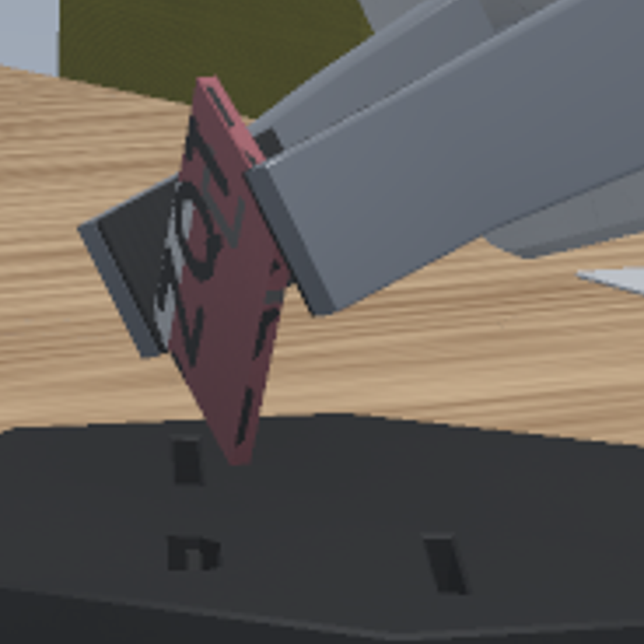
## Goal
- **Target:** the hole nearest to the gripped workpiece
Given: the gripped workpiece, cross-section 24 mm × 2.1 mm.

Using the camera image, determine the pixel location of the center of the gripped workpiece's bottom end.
(199, 392)

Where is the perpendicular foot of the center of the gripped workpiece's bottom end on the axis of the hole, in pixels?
(190, 391)

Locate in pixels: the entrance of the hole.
(187, 459)

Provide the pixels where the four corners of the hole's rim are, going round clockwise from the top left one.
(172, 436), (197, 436), (202, 484), (175, 483)

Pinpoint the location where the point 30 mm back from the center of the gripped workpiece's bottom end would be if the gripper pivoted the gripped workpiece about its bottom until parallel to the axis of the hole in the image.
(211, 105)

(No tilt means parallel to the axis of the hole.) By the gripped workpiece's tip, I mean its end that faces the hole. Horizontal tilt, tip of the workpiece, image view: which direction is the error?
Left

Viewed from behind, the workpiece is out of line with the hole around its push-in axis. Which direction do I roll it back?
Clockwise

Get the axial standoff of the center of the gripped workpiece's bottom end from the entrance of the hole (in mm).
7.3 mm

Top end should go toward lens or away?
away

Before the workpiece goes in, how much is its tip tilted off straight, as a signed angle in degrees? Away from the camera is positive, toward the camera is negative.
+28°
